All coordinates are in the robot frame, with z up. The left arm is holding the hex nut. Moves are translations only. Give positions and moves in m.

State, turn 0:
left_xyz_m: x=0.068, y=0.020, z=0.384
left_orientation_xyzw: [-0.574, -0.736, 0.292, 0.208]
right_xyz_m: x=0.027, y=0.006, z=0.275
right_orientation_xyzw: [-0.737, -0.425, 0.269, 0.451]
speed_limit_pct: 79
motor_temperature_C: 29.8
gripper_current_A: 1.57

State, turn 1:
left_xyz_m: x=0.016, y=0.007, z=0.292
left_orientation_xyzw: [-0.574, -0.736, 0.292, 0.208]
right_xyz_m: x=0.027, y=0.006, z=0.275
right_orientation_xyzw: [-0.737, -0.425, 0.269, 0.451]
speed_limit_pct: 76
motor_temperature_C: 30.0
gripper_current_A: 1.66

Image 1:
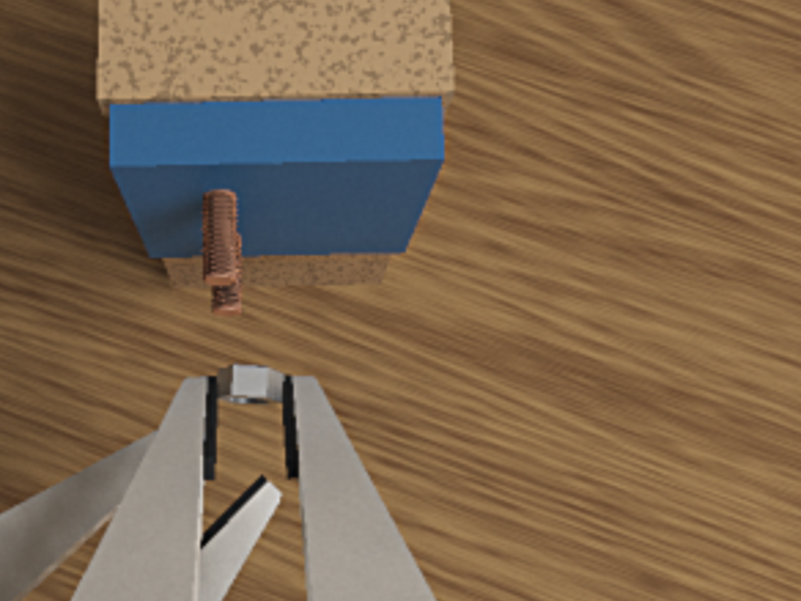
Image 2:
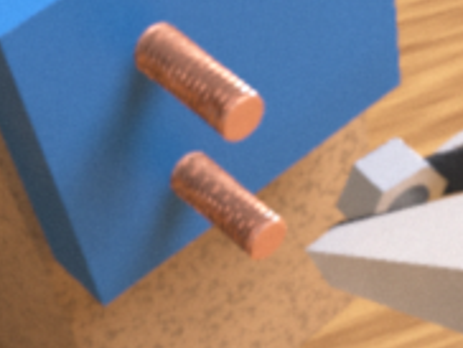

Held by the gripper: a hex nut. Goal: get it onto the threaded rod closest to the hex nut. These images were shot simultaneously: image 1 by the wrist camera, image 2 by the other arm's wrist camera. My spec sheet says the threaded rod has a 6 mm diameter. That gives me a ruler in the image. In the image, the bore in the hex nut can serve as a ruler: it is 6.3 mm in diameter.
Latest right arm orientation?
[-0.737, -0.425, 0.269, 0.451]
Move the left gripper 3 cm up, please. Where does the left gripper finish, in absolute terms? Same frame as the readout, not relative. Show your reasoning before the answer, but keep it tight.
Now at x=0.016, y=0.007, z=0.292
Move by x=0.000, y=0.000, z=0.030
x: 0.016 + 0.000 = 0.016
y: 0.007 + 0.000 = 0.007
z: 0.292 + 0.030 = 0.322
Answer: x=0.016, y=0.007, z=0.322
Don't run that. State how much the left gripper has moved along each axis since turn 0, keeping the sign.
x=-0.052, y=-0.013, z=-0.092
